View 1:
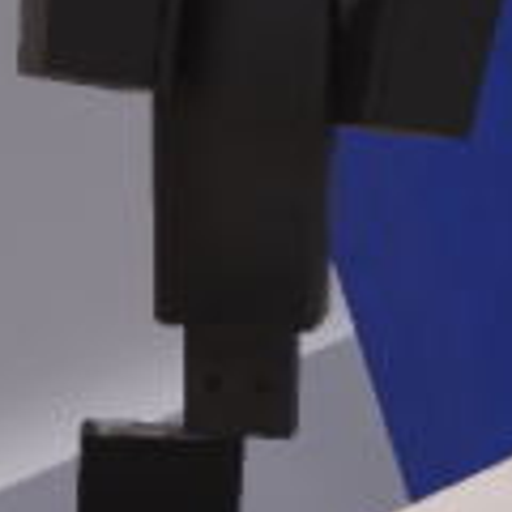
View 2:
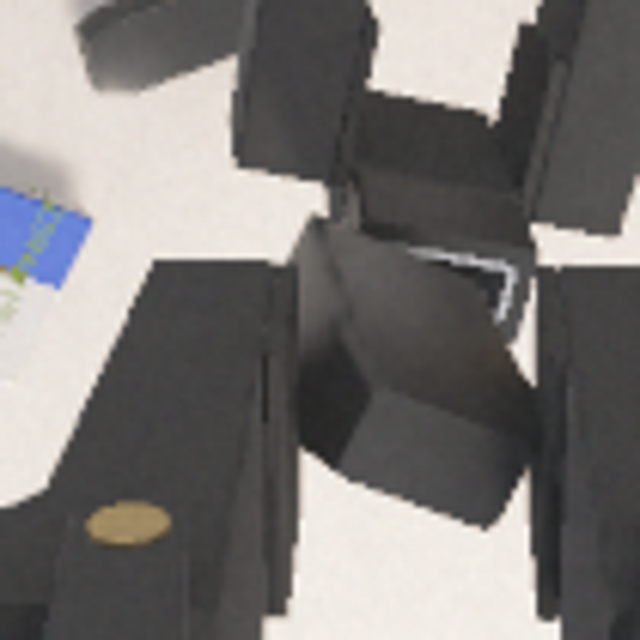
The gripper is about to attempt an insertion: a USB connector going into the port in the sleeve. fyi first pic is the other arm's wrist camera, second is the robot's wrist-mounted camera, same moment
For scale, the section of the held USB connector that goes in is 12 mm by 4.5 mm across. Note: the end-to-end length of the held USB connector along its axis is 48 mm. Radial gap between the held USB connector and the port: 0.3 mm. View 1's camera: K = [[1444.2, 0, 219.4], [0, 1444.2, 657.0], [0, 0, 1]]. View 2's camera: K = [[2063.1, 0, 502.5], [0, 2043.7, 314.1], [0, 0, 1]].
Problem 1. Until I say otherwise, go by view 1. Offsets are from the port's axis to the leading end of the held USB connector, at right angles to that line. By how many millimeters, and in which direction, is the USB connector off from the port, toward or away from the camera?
1.4 mm toward the camera
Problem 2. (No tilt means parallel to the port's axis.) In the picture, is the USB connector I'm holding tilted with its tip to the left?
No
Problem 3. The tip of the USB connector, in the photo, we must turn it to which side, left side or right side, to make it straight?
left
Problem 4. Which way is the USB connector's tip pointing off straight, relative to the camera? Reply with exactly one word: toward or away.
away
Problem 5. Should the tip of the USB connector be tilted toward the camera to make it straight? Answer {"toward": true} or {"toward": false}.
{"toward": true}
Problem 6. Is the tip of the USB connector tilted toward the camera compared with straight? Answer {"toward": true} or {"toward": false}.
{"toward": false}
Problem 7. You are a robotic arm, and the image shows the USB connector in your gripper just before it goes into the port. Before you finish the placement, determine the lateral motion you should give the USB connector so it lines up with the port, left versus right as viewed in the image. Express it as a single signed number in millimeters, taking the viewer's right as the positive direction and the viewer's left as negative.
-8.6 mm
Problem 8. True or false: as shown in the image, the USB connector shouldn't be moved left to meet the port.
False
